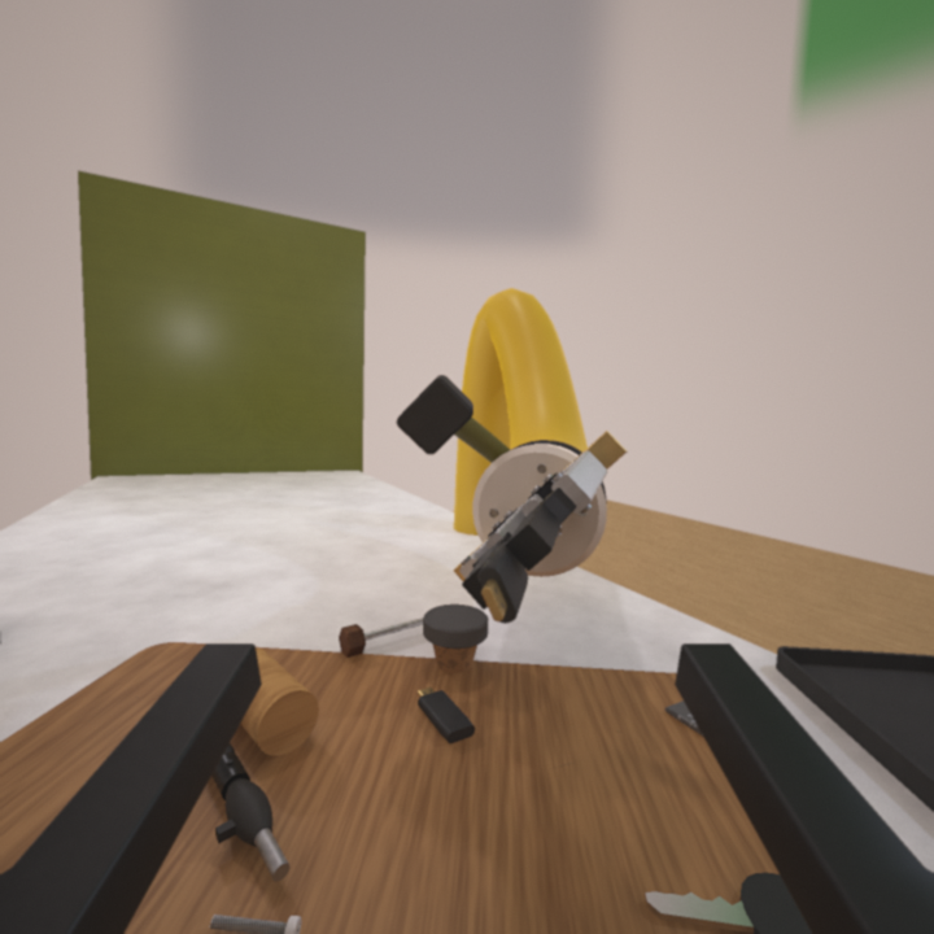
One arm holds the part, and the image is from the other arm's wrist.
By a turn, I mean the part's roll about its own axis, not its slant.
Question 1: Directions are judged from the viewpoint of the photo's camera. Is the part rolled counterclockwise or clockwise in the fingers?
Clockwise
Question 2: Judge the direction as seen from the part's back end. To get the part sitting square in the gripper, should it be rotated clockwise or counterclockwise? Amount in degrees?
19° clockwise
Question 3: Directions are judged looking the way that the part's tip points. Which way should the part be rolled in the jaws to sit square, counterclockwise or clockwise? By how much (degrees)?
19° clockwise
